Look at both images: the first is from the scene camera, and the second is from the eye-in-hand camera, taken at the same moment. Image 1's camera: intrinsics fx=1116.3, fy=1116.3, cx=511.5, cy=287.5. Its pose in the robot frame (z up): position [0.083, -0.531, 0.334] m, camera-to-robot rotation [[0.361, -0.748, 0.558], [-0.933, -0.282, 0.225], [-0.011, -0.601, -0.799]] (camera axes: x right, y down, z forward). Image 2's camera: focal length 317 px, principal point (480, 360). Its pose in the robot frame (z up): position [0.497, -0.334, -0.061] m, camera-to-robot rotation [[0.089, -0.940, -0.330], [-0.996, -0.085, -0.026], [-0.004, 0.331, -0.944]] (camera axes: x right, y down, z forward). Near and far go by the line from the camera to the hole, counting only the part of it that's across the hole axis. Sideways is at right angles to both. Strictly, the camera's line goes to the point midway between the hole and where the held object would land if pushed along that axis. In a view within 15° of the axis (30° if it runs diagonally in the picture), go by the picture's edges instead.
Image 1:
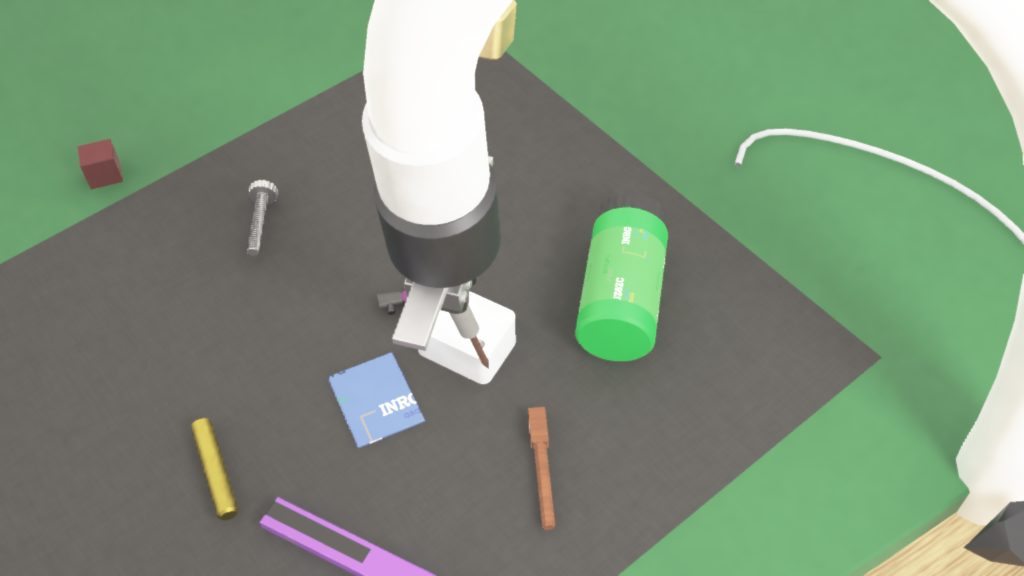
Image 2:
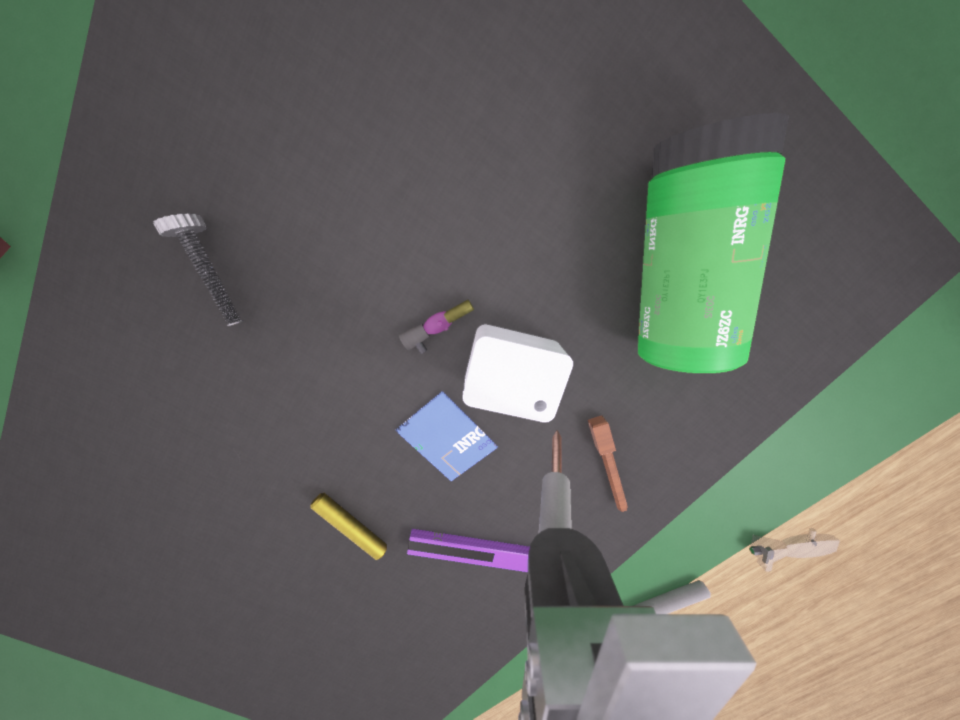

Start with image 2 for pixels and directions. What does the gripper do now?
Tilt the held pin's rear end 13° right, pivoting on its tip. Move the held pin 4 mm left and 18 mm closer to the camera. Then guide it straight in.
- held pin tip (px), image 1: (488, 368)
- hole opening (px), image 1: (479, 344)
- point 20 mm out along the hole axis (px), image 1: (477, 324)
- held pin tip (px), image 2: (557, 430)
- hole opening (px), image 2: (540, 406)
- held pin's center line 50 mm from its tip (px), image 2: (555, 500)
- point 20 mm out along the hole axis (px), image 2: (547, 425)
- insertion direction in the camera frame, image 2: [0.00, -0.33, 0.94]
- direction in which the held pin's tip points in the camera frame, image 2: [0.23, -0.38, 0.90]
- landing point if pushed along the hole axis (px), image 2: (557, 430)
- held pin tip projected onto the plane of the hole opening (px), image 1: (488, 368)

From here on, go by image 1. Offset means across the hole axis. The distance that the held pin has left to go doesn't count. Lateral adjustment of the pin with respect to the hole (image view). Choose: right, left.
Left

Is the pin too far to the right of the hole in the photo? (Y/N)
Y
